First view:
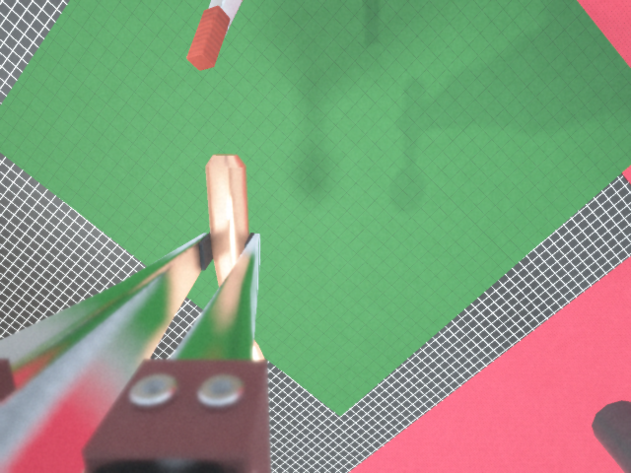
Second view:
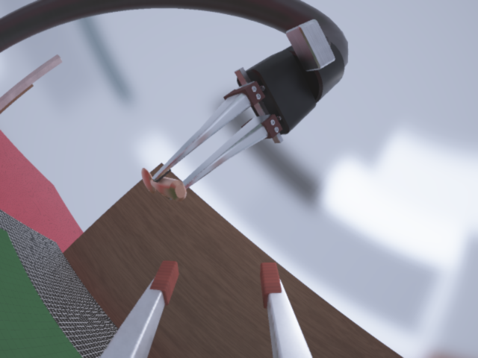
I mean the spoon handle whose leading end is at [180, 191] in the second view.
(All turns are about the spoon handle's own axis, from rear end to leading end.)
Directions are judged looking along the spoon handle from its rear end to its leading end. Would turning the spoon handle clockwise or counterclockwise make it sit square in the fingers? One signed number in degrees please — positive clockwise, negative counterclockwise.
18
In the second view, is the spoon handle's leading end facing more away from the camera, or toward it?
Toward
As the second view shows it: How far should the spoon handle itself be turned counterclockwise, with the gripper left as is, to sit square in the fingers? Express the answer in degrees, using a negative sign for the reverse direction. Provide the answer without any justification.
18
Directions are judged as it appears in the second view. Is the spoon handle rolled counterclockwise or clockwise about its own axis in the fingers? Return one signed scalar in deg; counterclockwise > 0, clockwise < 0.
-18
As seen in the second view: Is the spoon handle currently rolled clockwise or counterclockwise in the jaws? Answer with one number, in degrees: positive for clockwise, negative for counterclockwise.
18
